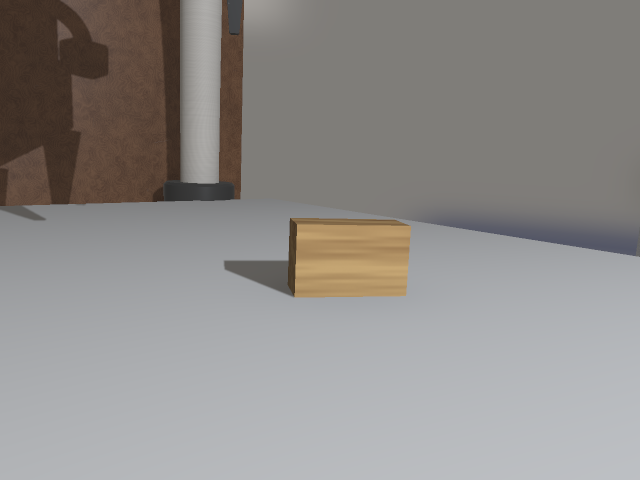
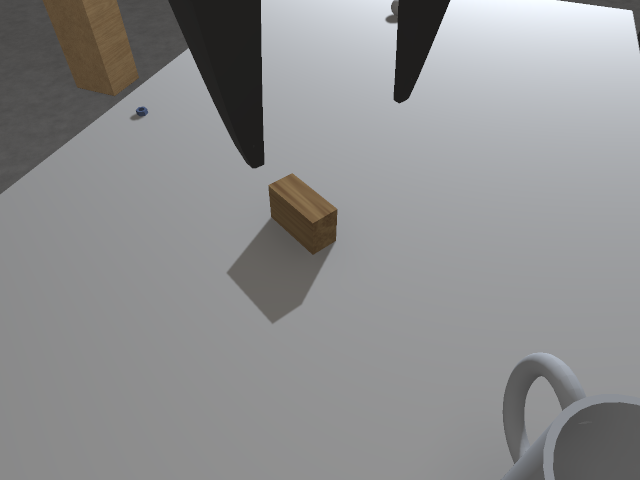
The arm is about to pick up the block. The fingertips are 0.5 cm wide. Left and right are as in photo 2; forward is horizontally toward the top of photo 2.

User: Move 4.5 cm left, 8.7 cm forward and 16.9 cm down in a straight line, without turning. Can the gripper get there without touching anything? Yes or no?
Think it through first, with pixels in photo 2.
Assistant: Path of the gripper's tip: (334, 129) to (275, 235)
Height above the table: 12.4 cm to -4.4 cm
After 14.5 cm, a finger hits the table at (327, 193).
Answer: No
